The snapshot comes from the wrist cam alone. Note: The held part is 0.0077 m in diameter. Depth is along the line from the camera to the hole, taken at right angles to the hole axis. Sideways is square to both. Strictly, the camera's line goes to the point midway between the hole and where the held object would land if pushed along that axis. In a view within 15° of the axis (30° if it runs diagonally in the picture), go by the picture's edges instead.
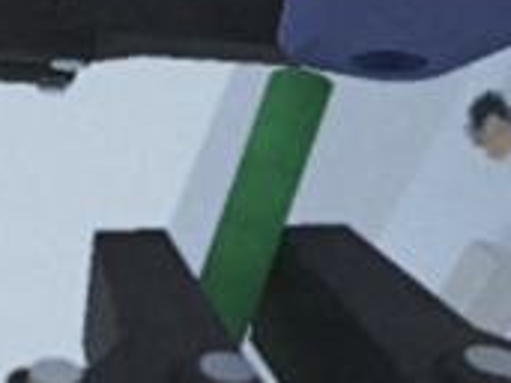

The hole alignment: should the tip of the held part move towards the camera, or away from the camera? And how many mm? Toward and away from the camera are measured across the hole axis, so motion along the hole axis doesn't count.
Towards, 4.0 mm
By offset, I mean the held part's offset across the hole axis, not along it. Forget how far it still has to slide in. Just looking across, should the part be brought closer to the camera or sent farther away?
closer
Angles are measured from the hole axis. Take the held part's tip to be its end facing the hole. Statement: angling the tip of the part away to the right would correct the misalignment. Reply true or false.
false
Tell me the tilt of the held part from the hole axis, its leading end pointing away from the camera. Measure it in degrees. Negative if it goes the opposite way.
6
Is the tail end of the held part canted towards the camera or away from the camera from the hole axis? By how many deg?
Towards, 6°
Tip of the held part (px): (301, 80)
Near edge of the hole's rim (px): (392, 51)
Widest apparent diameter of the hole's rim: 78 px
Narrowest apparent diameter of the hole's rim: 22 px
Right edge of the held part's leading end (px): (334, 86)
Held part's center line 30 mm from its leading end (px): (221, 307)
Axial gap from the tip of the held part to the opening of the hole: 1.6 mm
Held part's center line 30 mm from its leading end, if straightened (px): (248, 316)
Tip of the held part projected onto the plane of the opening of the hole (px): (304, 68)
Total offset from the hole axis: 9.7 mm
